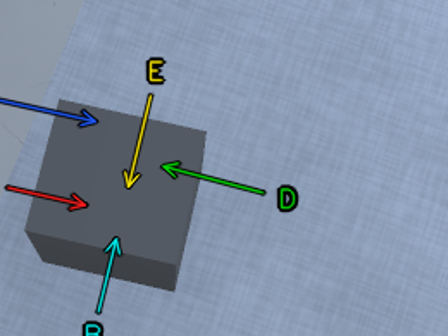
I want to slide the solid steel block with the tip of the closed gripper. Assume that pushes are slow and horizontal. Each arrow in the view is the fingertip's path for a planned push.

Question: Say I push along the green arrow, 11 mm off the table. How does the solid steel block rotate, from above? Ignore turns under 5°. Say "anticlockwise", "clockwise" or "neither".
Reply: anticlockwise
